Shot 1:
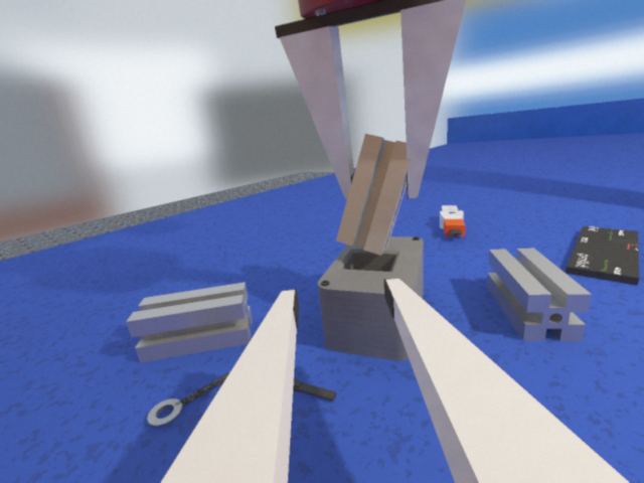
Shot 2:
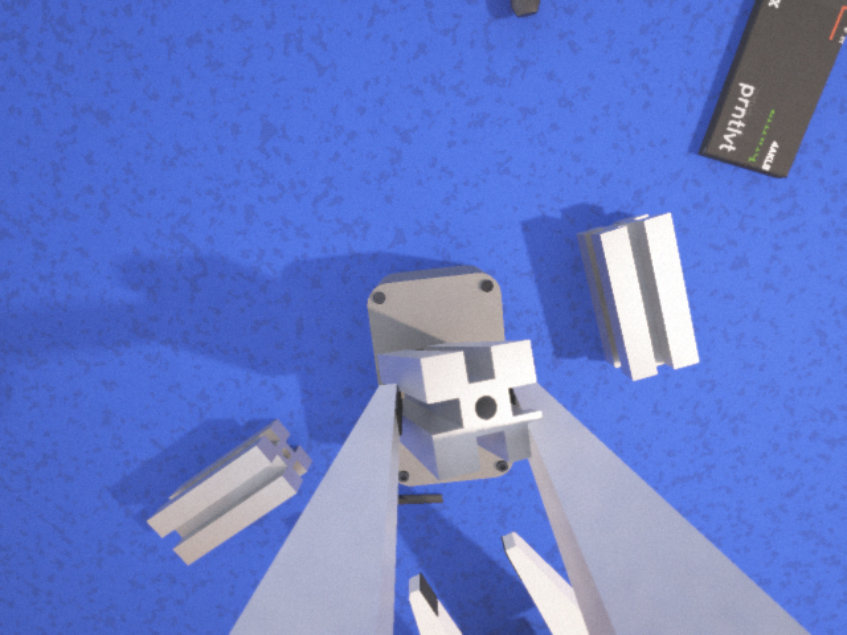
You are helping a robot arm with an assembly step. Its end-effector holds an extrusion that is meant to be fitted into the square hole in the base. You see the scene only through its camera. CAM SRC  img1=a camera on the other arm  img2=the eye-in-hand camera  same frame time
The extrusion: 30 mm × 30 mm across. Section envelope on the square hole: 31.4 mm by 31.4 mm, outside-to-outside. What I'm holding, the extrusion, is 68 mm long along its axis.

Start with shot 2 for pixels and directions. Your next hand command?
Tilt the extrusion's tail end 15° left and 15° farther from the camera, pivoting on its leading end. Move the extrusion 5.8 mm right and 4.4 mm farther from the camera. Then slide it straight in.

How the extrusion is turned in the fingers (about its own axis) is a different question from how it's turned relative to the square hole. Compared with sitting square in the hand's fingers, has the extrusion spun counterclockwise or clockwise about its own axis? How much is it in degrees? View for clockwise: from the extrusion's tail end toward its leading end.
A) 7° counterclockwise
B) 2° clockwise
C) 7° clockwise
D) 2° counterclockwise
D

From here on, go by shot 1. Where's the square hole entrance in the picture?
(369, 259)

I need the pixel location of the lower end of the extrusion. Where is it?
(362, 244)

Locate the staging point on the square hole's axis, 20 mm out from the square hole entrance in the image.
(367, 230)

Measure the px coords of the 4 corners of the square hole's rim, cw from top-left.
(352, 249), (396, 251), (389, 270), (340, 267)

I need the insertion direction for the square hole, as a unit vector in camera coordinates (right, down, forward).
[0.10, 0.94, 0.33]

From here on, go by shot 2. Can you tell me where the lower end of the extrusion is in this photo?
(419, 385)

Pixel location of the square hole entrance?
(433, 387)

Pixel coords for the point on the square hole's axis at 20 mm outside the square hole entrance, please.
(434, 406)

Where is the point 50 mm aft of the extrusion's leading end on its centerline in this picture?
(461, 399)

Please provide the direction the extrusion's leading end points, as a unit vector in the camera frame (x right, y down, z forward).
[-0.27, 0.06, 0.96]

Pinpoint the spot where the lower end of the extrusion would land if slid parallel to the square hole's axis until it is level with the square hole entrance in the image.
(419, 378)

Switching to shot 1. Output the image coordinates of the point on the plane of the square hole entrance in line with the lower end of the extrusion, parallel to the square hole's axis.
(363, 256)
